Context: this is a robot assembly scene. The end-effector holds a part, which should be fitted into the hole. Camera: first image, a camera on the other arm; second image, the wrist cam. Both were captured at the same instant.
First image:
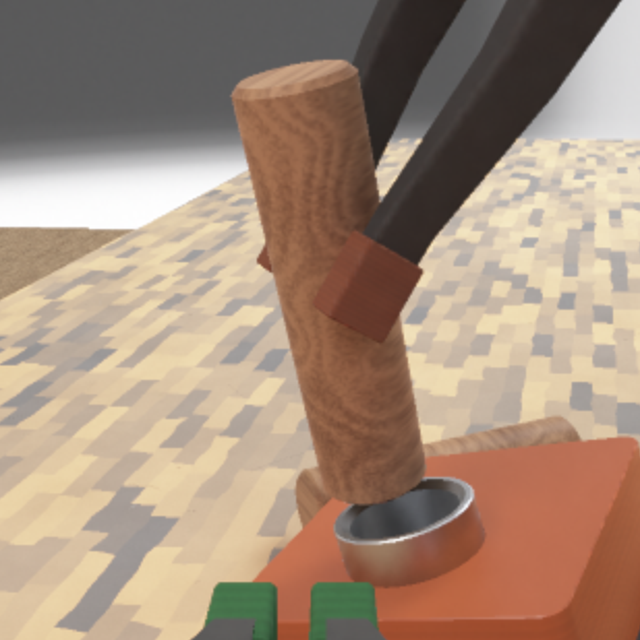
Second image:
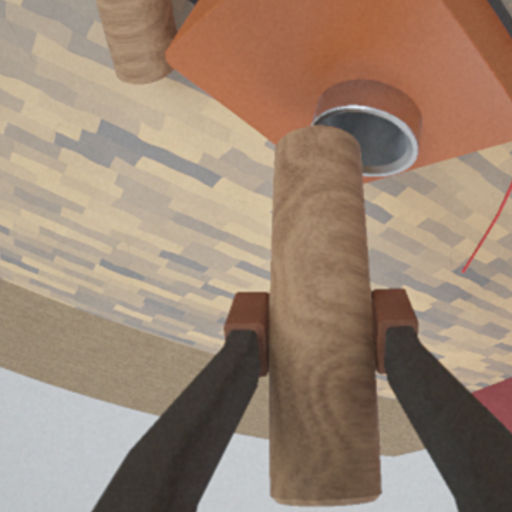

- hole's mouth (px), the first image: (402, 507)
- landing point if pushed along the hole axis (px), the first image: (379, 494)
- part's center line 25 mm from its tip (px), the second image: (318, 215)

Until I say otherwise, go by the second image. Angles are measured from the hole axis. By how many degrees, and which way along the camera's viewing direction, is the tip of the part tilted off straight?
2.4° away from the camera

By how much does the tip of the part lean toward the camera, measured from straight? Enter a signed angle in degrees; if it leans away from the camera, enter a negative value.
-2.4°
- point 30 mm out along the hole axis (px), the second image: (346, 223)

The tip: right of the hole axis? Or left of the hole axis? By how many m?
0.0143 m left
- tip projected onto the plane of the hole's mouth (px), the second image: (320, 138)
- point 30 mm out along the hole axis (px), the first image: (369, 399)
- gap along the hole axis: 0.0047 m
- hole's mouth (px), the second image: (363, 145)
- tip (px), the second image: (317, 149)

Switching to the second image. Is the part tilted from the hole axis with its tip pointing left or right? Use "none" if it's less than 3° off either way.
left

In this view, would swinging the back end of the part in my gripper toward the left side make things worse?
No

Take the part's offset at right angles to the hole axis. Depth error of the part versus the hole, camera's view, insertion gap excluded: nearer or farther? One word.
farther
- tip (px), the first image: (375, 478)

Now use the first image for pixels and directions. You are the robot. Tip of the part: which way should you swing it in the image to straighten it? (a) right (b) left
a

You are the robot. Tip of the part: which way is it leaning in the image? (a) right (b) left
b
